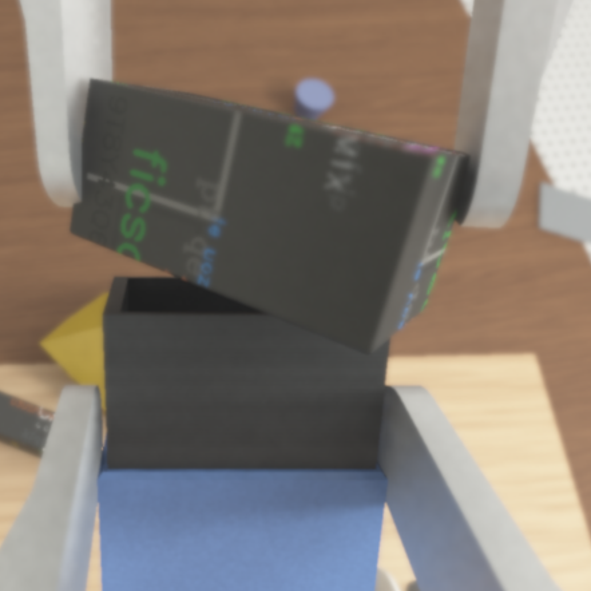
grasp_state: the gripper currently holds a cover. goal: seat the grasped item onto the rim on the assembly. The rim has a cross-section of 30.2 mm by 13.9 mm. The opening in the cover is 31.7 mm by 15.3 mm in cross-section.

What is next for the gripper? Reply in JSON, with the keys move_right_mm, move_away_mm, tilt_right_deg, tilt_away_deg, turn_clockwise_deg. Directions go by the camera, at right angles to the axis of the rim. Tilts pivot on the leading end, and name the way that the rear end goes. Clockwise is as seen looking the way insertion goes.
{"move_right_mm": -0.1, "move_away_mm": 3.7, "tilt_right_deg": -11, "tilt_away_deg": 1, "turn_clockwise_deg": -35}

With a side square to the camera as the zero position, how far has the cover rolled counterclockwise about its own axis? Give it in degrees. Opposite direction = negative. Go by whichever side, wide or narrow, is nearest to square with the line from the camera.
-26

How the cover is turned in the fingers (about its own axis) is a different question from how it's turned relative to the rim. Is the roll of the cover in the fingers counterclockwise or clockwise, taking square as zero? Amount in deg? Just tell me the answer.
clockwise, 21°

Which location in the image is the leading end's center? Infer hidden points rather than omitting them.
(242, 272)

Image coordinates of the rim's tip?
(240, 293)

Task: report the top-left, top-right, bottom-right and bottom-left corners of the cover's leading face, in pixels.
(68, 234), (164, 220), (423, 311), (369, 356)

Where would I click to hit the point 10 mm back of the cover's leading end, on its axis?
(264, 180)

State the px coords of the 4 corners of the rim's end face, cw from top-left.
(113, 276), (355, 276), (393, 314), (102, 314)

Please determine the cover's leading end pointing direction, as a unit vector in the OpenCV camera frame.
[-0.18, 0.93, 0.32]

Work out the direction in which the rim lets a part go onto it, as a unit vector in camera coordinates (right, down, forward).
[0.00, 0.95, 0.30]

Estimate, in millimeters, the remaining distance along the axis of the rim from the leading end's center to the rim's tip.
4 mm

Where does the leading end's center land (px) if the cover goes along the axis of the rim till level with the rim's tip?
(241, 304)
